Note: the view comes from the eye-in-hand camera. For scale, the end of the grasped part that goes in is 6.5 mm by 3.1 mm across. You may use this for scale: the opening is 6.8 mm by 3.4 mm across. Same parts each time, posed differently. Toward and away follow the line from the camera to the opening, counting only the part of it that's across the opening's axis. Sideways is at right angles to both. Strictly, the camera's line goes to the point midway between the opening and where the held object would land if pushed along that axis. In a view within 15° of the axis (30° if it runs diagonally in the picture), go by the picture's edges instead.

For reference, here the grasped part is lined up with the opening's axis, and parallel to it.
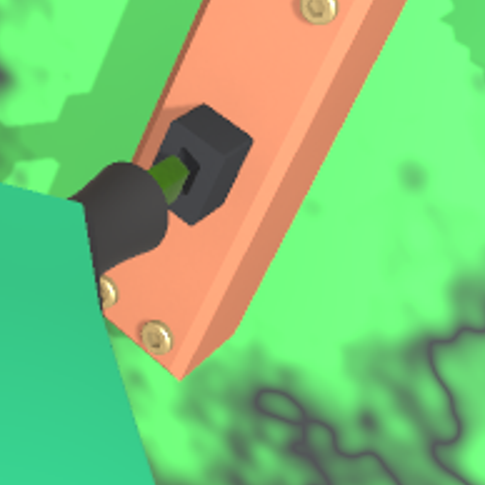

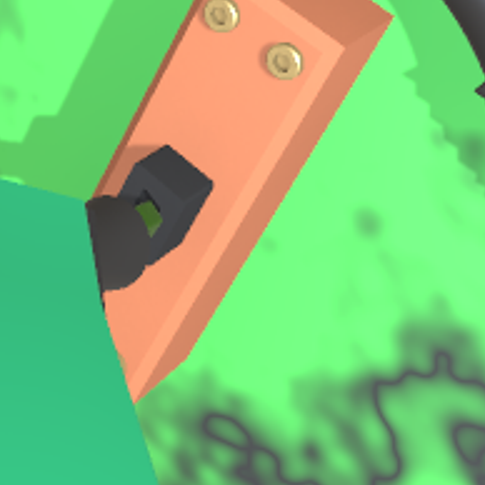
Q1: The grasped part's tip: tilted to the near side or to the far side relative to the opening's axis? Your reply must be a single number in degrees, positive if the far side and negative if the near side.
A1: 11.2

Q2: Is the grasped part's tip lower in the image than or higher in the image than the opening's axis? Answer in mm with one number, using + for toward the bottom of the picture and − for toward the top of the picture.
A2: 1

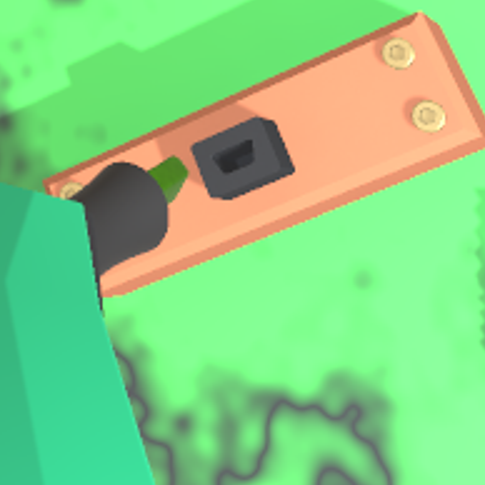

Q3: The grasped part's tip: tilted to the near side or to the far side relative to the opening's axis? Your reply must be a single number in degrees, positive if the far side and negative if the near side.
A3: -9.8

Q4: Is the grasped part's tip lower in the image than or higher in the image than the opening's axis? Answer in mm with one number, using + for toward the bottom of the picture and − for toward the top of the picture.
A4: 4

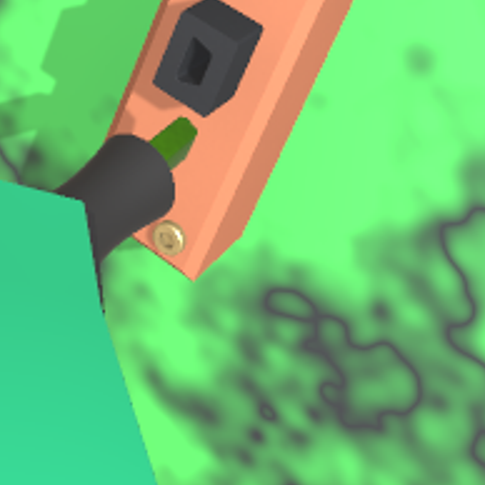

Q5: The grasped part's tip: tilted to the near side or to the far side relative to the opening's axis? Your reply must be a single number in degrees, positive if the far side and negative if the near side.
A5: -9.2

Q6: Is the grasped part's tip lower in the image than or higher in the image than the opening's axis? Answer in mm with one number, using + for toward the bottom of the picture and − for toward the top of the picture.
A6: 7

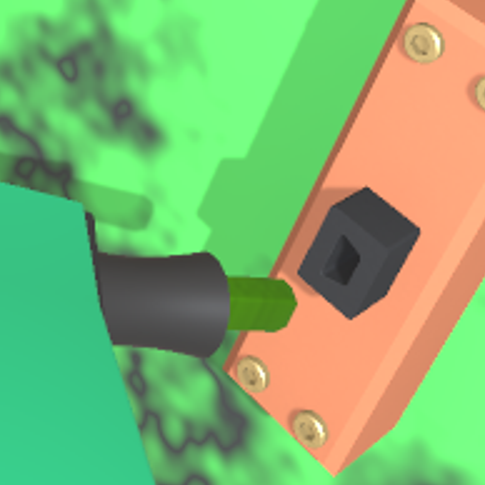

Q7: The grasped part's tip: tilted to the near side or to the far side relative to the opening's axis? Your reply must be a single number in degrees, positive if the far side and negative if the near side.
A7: -8.6

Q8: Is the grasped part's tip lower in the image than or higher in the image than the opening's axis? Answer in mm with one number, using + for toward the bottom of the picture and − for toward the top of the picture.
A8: 1

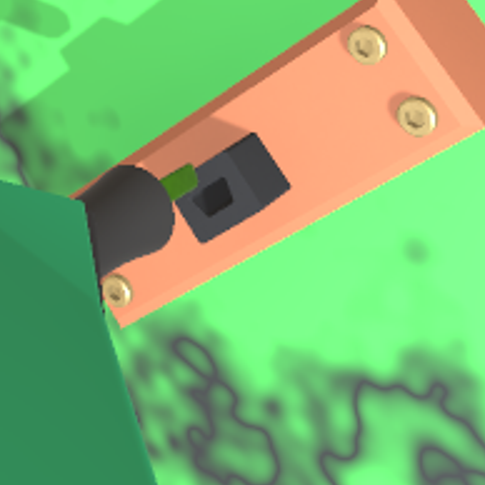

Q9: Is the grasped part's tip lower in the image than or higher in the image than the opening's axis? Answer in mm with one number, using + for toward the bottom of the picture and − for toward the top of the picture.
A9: -4

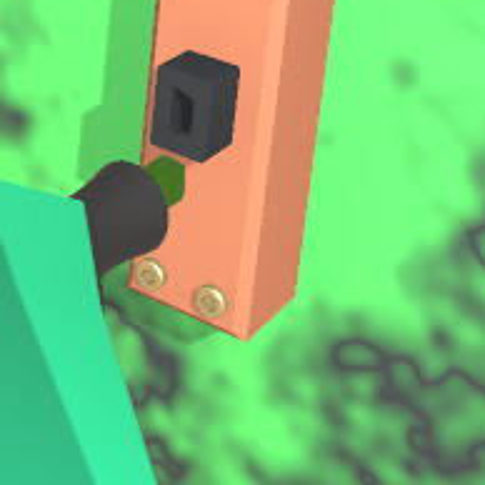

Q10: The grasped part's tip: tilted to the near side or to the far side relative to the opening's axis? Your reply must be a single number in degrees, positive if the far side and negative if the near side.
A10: -0.4

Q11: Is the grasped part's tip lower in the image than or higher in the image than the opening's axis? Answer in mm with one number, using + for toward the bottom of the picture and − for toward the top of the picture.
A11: 7

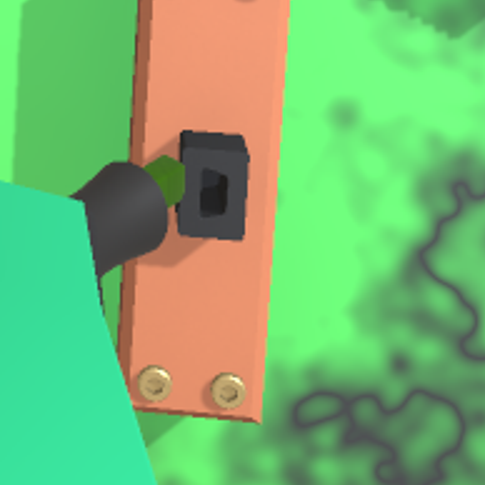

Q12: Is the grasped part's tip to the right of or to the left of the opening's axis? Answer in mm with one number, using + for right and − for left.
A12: -4
